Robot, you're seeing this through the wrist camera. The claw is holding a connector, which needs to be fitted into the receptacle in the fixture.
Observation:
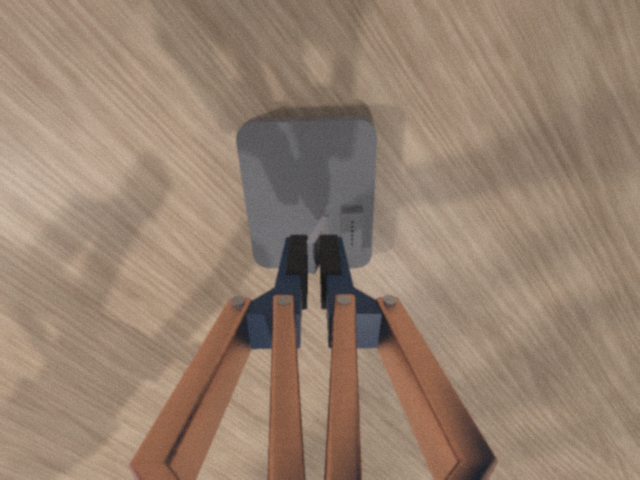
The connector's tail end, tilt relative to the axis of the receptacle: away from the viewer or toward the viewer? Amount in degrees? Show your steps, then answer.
Tip at (328, 226)
30 mm back along its center line: (312, 256)
If it were straight, that would be at (326, 258)
The difference has a component of 2.2 px toward the viewer
At about 1.95 px/mm, that's 2.2 / 1.95 = 1.1 mm
Its tail end leans asin(1.1 / 30) = 2° that way, so its tip points away from the viewer
=> 2° toward
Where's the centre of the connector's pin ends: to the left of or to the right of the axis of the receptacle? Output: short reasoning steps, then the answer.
Tip at (328, 226), receptacle at (352, 233)
Gap along the axis ≈ 2.2 mm
Pushed straight in, it lands at (328, 224)
Its miss has a component of 24.0 px to the left
Scale that way ≈ 1.96 px/mm
Offset = 24.0 / 1.96 = 12.2 mm
=> Left
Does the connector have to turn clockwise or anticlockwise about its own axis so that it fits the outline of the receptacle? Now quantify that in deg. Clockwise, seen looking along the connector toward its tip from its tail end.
2° anticlockwise
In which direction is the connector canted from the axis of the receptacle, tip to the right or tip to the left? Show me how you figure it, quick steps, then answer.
Tip at (328, 226)
30 mm back along its center line: (312, 256)
If it were straight, that would be at (326, 258)
The difference has a component of 14.4 px to the left
At about 2.32 px/mm, that's 14.4 / 2.32 = 6.2 mm
Its tail end leans asin(6.2 / 30) = 12° that way, so its tip points to the right
=> Right
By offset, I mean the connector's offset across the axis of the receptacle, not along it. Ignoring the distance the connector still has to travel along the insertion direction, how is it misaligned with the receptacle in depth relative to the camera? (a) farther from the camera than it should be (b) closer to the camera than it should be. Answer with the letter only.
b
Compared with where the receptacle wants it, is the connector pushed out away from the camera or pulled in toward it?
Pulled in
